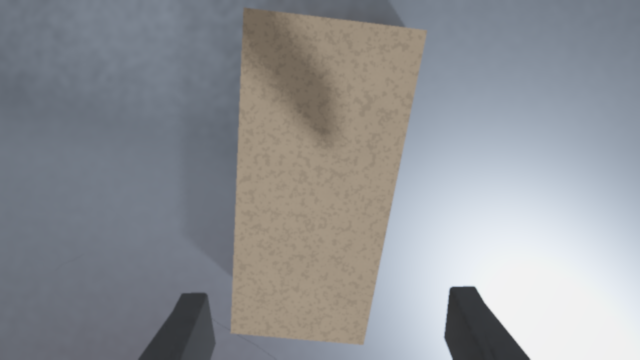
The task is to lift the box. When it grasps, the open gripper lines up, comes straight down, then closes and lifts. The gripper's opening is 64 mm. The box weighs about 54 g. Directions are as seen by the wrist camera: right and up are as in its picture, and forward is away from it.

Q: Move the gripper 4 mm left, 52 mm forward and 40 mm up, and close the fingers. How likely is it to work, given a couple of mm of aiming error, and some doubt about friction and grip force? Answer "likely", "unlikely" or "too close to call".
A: likely

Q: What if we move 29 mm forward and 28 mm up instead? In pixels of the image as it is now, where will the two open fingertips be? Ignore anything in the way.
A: (236, 209) and (420, 204)

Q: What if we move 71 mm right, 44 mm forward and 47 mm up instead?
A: (425, 157) and (592, 152)

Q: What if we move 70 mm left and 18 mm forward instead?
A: (9, 299) and (208, 294)

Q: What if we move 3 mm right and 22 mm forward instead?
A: (240, 295) and (434, 290)
